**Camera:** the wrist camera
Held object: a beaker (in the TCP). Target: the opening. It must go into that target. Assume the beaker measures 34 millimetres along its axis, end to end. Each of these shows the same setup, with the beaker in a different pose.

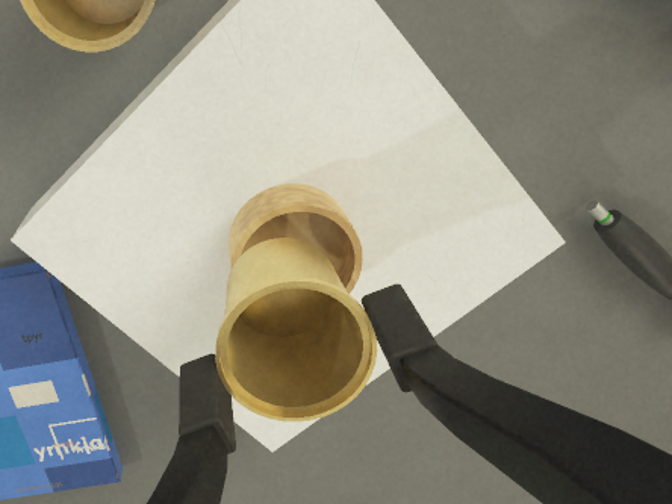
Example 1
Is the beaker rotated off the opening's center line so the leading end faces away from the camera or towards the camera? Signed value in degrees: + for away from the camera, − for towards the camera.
5
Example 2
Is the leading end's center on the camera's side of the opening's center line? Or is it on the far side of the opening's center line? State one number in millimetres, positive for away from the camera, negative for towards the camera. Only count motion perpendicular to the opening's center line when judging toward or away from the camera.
0.3

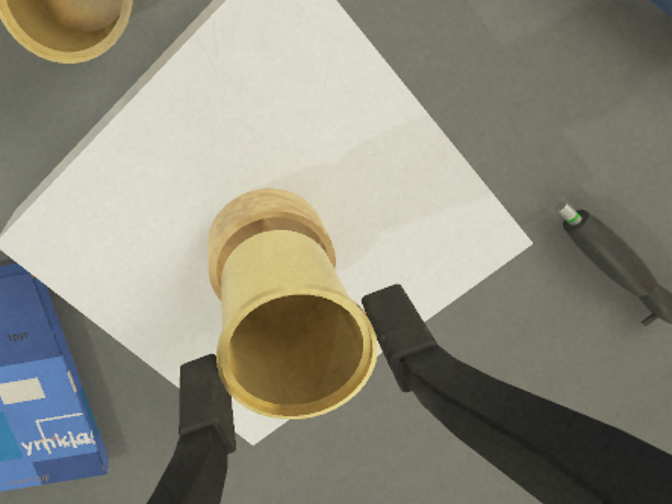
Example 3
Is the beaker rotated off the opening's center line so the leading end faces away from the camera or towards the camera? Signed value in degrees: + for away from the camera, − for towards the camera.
0
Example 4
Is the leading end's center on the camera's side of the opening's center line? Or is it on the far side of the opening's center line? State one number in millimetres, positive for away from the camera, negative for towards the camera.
-4.5

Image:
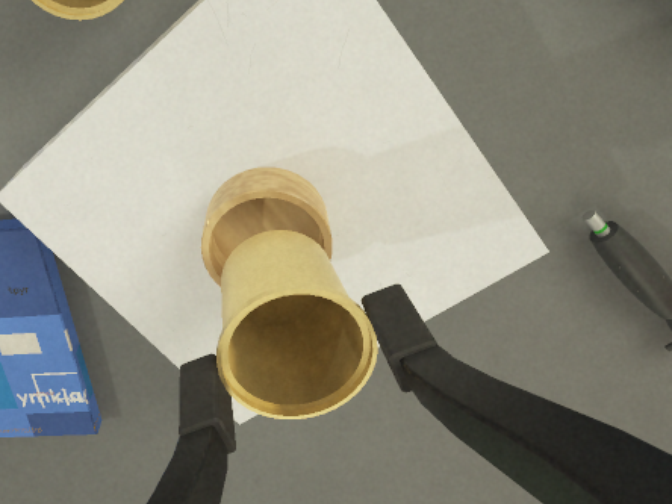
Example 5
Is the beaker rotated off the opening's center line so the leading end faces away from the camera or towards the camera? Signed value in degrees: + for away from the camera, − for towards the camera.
2
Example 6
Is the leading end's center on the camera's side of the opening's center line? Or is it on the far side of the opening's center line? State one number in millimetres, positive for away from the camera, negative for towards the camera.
2.0

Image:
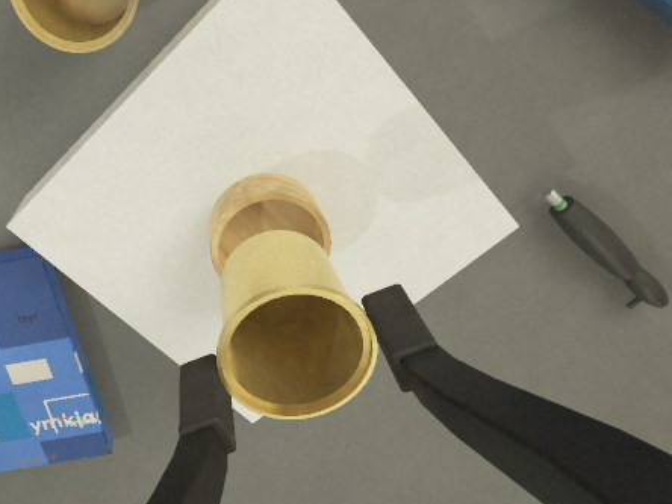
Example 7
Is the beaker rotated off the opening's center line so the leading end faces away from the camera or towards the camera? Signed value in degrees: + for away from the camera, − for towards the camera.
0
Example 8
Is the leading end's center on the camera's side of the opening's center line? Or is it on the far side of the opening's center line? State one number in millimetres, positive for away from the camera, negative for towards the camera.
-3.8

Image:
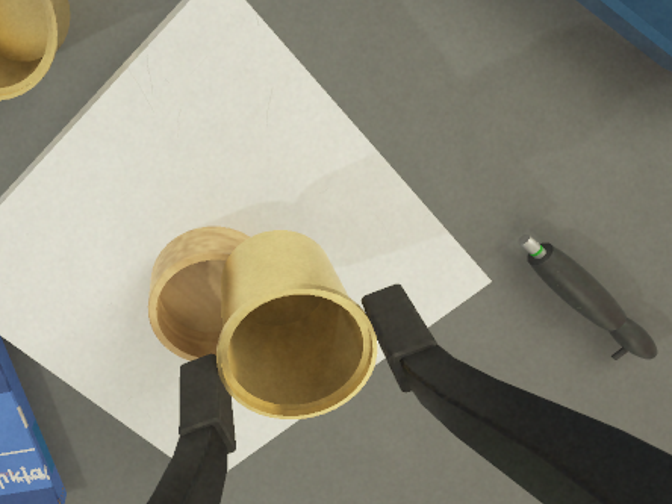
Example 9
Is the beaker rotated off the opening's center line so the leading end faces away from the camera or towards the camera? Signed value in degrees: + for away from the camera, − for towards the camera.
0
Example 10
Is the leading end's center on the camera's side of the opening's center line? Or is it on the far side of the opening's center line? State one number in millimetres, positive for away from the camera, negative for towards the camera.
-8.0

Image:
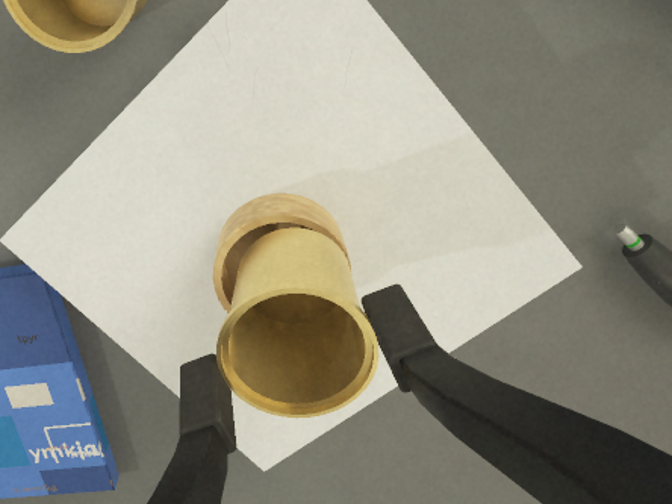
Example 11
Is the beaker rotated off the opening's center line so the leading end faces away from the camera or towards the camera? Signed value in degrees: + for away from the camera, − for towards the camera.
-3
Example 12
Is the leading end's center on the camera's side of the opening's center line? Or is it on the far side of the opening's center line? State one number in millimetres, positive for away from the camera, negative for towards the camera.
-0.8

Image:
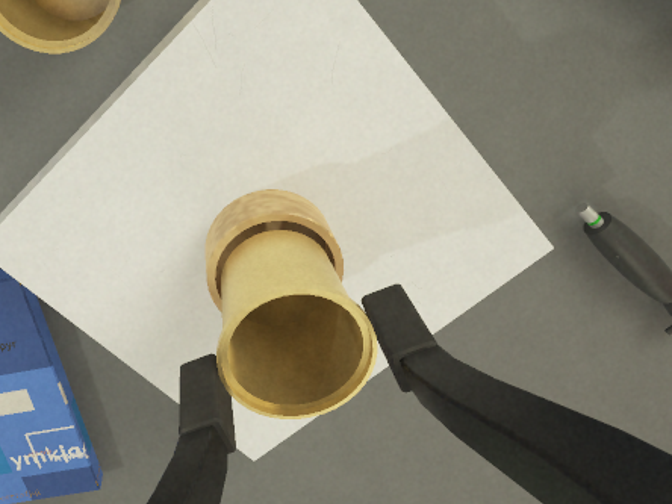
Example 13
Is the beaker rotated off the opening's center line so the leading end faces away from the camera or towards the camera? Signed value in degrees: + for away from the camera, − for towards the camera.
0
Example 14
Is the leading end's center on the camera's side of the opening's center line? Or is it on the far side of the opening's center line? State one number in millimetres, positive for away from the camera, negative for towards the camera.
0.0

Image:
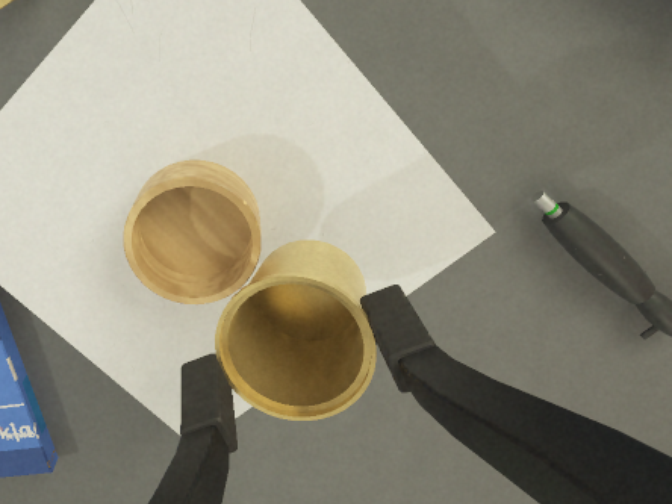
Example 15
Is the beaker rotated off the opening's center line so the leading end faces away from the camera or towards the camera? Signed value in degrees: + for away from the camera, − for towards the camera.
6
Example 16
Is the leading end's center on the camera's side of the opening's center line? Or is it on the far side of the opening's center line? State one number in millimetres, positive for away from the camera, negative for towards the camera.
12.8
